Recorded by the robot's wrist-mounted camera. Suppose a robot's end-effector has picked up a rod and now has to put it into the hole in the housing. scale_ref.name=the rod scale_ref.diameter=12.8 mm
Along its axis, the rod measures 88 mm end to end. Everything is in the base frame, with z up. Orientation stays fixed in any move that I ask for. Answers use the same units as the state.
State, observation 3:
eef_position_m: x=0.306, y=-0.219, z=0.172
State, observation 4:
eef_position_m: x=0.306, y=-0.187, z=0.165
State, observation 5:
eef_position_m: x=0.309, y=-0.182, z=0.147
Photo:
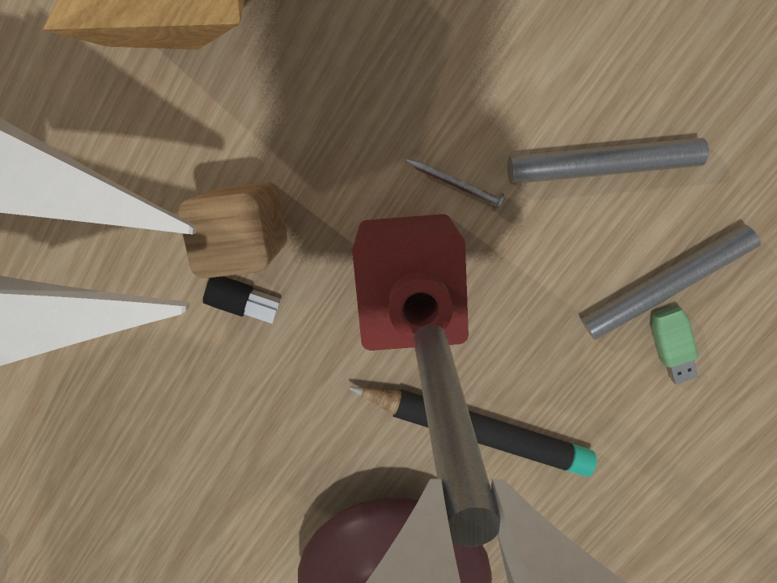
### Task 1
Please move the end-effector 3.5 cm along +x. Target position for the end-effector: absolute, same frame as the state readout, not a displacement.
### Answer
x=0.344, y=-0.182, z=0.147
